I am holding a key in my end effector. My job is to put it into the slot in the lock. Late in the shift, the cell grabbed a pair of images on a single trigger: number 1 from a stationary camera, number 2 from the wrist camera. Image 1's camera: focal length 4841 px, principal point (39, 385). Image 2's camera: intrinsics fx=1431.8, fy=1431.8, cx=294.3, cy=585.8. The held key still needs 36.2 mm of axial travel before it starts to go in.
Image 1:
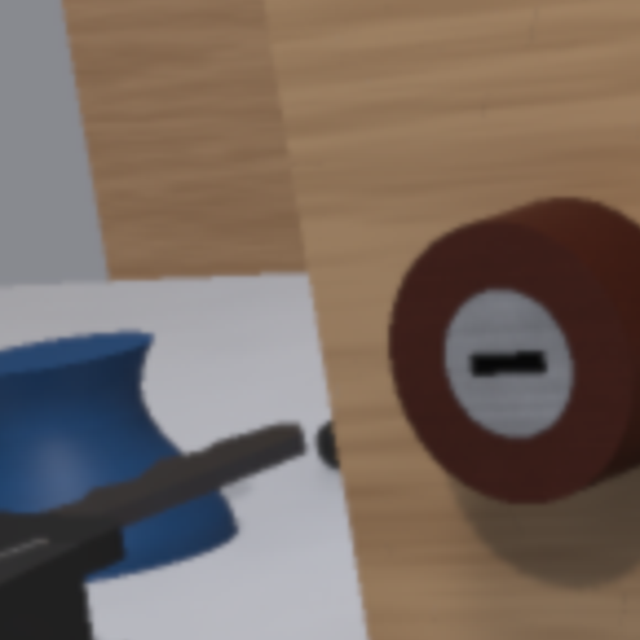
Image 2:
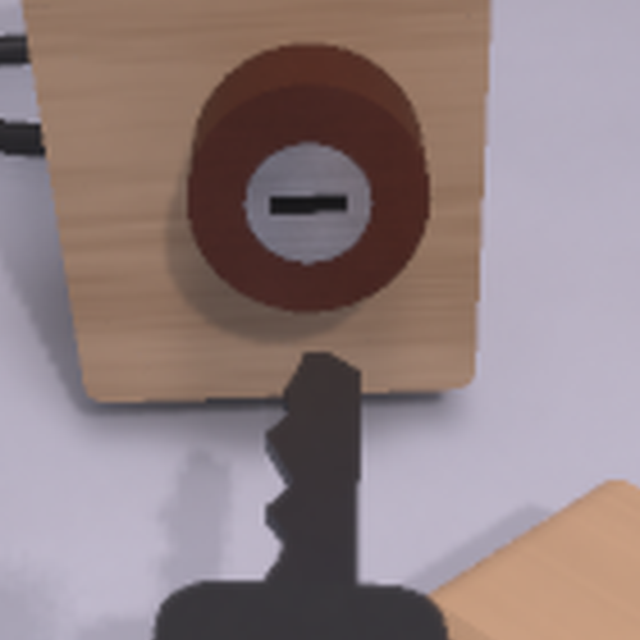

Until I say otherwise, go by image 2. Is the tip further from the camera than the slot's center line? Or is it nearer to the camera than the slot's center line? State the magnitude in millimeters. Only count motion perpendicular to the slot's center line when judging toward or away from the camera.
1.2 mm nearer
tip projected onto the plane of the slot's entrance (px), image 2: (313, 195)
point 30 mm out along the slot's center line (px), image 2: (310, 338)
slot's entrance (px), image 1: (508, 363)
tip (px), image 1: (289, 433)
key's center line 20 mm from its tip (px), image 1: (148, 490)
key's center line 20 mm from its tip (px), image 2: (309, 490)
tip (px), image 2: (317, 361)

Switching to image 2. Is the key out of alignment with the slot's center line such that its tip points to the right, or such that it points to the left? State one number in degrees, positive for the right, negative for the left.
2.6

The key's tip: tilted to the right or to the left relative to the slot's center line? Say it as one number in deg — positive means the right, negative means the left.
2.6
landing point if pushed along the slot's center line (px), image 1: (511, 351)
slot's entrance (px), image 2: (308, 204)
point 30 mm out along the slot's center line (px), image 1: (326, 431)

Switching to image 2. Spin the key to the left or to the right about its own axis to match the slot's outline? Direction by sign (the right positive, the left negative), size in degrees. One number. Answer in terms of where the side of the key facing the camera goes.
-2.5
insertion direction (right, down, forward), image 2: [0.00, -0.65, 0.76]

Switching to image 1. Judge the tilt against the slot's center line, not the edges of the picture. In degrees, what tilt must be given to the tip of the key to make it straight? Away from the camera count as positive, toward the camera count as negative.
+3.0°

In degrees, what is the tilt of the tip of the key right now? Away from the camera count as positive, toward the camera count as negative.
-3.0°
